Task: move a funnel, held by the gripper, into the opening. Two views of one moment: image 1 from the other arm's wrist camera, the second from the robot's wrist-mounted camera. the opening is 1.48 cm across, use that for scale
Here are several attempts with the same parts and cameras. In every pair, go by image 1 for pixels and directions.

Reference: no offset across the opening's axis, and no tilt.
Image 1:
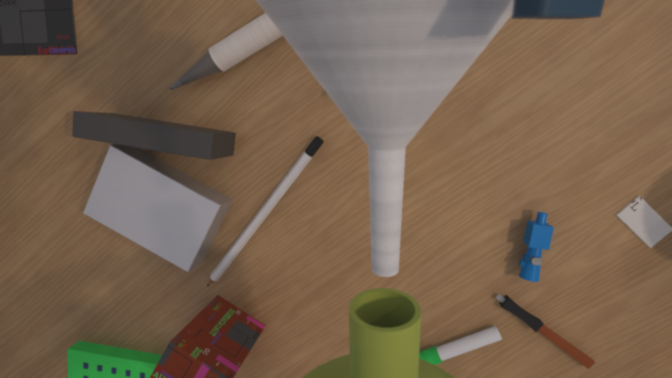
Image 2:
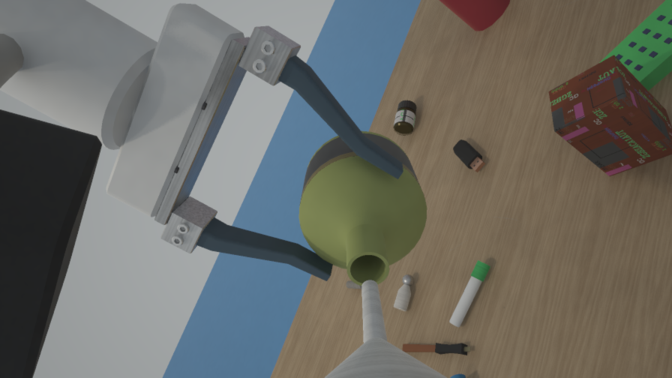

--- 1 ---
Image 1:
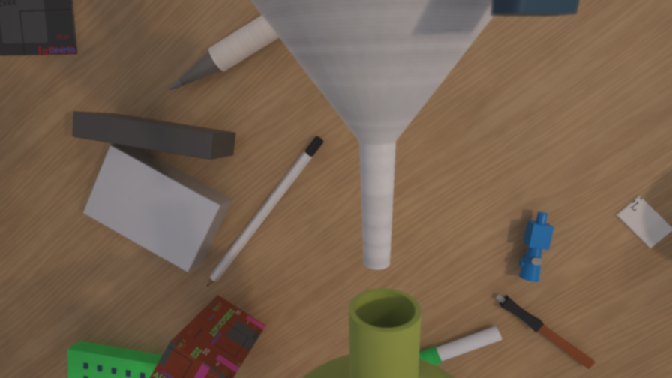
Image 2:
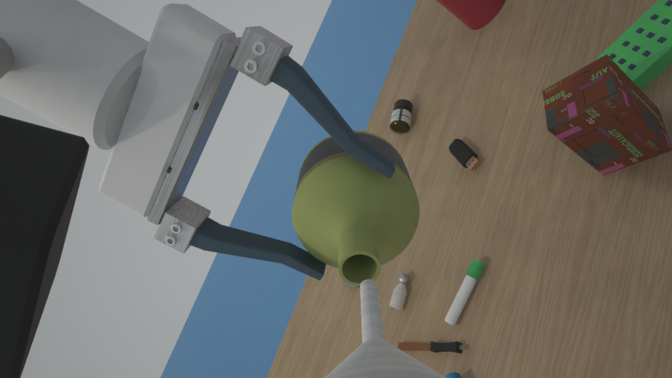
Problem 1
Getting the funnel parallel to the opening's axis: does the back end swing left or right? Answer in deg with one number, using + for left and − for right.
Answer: 0

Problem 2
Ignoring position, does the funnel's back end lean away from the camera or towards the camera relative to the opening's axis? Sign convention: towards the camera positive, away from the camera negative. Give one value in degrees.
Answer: 0

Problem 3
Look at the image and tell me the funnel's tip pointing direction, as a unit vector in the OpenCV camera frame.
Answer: [0.03, 0.95, 0.33]
